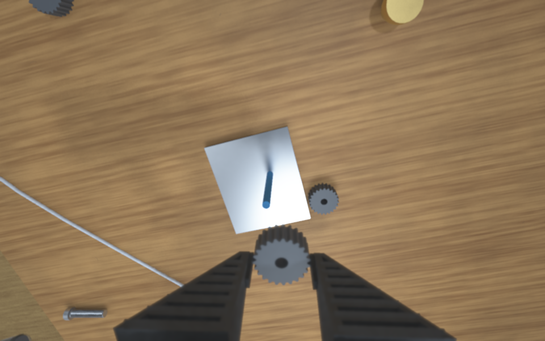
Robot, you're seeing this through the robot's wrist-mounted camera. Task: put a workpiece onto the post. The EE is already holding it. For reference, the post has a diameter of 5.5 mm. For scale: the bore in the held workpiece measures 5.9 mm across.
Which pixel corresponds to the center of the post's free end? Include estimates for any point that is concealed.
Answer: (266, 205)
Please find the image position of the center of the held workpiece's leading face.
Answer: (281, 246)
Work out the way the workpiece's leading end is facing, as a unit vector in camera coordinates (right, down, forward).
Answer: [0.04, -0.36, 0.93]
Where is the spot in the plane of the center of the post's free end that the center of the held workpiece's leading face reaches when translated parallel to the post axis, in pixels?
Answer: (282, 200)
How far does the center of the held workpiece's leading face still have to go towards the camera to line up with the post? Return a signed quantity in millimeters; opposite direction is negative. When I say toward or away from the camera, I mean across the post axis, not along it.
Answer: -4.5
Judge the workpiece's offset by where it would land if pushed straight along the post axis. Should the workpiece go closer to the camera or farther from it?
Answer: Farther
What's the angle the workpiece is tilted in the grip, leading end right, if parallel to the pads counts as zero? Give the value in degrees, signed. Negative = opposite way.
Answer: 0.0
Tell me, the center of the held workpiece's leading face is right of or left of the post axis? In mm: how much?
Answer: Right, 9.9 mm
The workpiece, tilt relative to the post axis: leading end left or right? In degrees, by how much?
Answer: 0.0°
